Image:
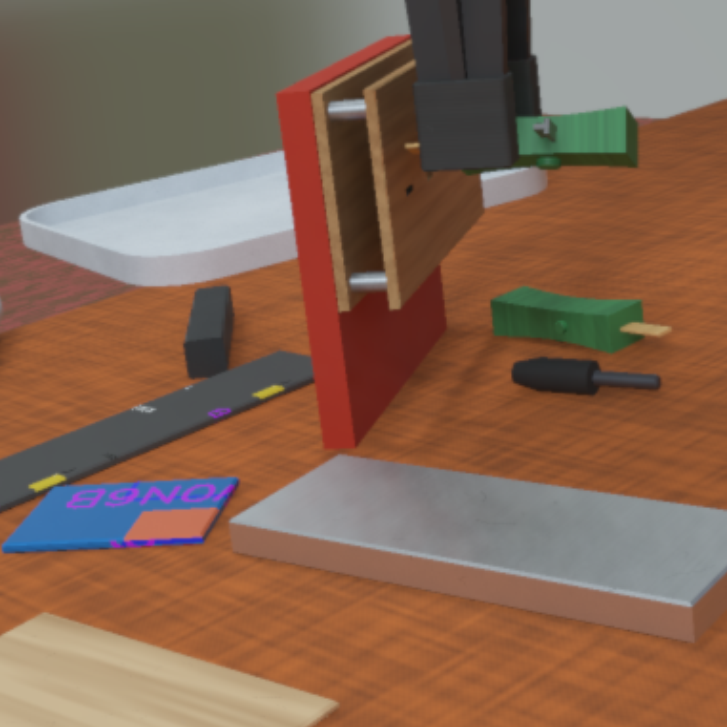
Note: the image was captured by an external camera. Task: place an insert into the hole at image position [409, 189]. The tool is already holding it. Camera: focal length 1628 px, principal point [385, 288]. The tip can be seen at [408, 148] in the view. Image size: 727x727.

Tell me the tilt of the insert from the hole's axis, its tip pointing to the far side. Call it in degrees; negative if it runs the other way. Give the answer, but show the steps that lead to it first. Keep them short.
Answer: If it were straight, the insert would be seen about 74° from end-on
It's seen about 72° from end-on
Its tail end leans 74 - 72 = 2° to the near side, so its tip points to the far side
So: 2
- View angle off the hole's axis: 74 degrees
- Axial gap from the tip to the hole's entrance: 0.3 mm
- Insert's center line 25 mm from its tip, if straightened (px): [507, 142]
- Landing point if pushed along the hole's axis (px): [407, 148]
